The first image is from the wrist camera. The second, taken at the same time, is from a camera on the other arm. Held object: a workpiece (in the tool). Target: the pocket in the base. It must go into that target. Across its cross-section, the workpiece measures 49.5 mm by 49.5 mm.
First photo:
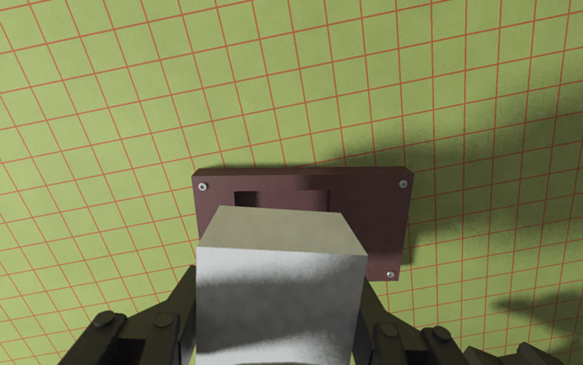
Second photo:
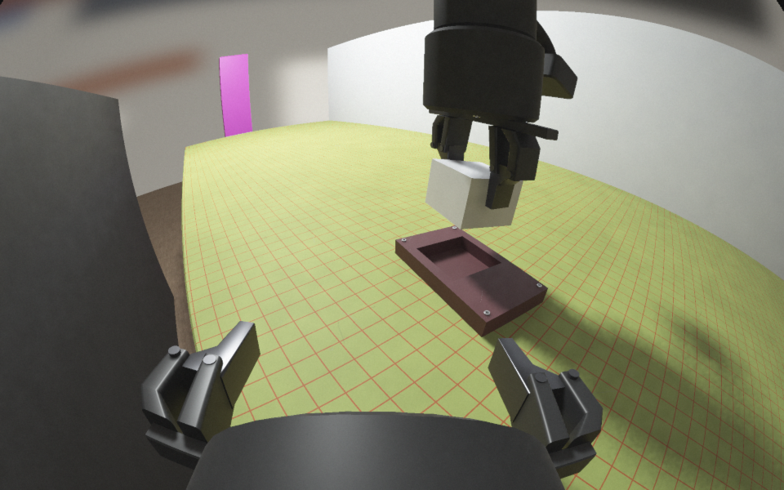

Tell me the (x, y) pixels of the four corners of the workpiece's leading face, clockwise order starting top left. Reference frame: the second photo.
[425, 202], [473, 201], [510, 225], [460, 229]
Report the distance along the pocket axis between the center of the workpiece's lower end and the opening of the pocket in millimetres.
35.3 mm
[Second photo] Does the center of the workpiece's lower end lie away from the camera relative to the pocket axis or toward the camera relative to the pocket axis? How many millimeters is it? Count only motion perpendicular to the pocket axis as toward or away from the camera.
5.8 mm away
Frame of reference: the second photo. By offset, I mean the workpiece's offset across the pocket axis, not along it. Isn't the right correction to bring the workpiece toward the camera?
Yes
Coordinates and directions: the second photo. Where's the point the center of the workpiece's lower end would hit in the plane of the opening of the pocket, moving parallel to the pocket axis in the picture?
[461, 252]
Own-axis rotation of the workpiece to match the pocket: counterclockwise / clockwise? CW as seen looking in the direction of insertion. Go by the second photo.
Counterclockwise
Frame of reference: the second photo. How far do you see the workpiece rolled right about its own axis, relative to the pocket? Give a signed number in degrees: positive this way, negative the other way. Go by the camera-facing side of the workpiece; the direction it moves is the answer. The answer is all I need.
-5
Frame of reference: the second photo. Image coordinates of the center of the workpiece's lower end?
[467, 213]
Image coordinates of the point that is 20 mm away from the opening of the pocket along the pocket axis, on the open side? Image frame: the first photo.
[283, 254]
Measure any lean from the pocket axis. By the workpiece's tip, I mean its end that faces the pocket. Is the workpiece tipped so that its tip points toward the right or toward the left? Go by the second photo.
Its tip points toward the left.
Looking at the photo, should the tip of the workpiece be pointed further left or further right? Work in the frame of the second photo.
It should be pointed further right.
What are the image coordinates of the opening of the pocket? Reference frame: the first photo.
[282, 233]
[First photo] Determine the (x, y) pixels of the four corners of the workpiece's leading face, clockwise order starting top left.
[219, 205], [340, 213], [326, 315], [216, 311]
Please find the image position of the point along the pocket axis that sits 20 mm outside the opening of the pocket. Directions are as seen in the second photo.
[462, 233]
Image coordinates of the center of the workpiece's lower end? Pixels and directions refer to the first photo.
[276, 263]
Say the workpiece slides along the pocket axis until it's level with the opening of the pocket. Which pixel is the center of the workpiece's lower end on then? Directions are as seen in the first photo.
[277, 224]
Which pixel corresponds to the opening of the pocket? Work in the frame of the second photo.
[458, 255]
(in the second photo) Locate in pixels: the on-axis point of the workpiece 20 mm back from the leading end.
[473, 188]
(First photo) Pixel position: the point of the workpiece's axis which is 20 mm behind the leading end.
[277, 292]
